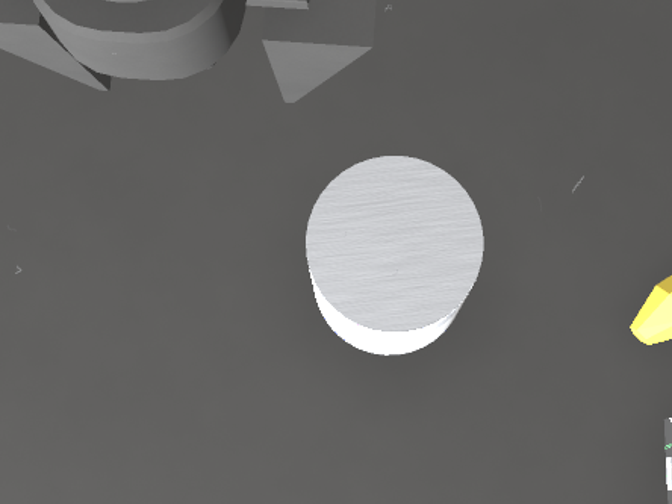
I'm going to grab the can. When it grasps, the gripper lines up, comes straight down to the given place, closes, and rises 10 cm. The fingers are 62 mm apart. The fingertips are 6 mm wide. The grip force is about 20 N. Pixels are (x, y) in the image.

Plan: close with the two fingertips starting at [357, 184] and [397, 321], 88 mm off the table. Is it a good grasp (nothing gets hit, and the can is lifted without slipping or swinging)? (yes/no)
no
